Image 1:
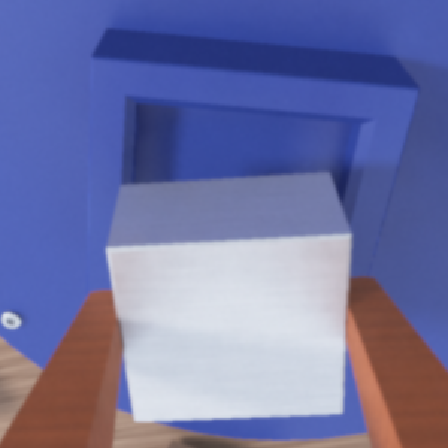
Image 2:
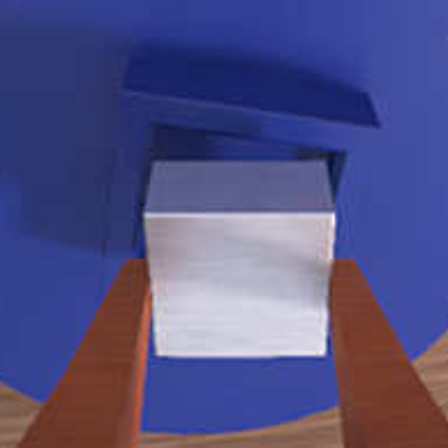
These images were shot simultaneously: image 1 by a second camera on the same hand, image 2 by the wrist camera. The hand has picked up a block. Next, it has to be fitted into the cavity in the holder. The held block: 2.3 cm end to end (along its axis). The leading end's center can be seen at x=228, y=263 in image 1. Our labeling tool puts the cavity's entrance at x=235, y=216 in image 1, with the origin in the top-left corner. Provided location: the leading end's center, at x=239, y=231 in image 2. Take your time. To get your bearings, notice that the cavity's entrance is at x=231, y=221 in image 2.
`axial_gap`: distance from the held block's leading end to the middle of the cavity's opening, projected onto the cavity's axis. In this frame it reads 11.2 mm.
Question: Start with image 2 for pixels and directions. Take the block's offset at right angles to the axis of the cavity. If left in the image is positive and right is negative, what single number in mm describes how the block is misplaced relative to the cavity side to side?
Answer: -1.8 mm

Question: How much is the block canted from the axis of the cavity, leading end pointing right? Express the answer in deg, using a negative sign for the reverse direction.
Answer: 1

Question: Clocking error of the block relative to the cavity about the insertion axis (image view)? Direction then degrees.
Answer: CCW 10 deg

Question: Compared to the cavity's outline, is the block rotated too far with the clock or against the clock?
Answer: against

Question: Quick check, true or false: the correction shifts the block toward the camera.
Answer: False
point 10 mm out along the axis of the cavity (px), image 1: x=236, y=241
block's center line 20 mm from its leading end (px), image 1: x=232, y=328
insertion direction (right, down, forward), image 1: [0.05, -0.50, 0.86]
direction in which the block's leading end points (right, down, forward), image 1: [0.03, -0.51, 0.86]
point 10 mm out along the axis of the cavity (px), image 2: x=232, y=244
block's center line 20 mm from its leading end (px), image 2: x=239, y=283
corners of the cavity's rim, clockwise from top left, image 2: x=154, y=130, x=338, y=156, x=300, y=300, x=134, y=279
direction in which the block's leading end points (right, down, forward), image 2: [-0.01, -0.46, 0.89]
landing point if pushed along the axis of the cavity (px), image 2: x=238, y=206
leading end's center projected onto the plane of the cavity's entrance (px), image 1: x=227, y=234

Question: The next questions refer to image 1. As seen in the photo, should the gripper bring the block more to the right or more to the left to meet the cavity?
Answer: It should bring it more to the right.

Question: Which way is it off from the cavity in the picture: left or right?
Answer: Left
